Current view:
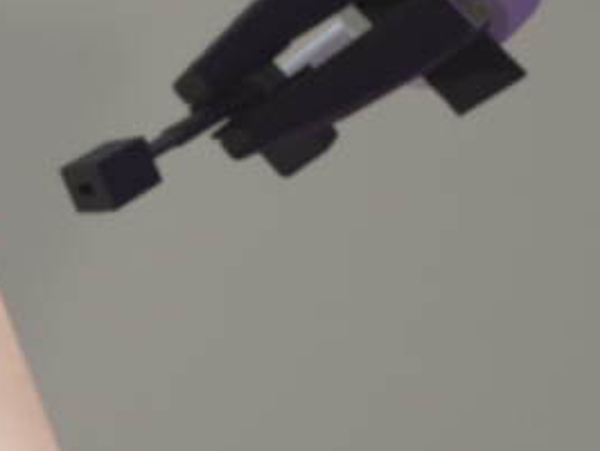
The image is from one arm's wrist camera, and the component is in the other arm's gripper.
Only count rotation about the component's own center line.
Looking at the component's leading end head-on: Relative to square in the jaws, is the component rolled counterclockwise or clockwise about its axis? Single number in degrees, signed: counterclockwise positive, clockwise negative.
-22
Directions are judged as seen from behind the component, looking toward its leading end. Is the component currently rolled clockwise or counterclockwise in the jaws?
counterclockwise
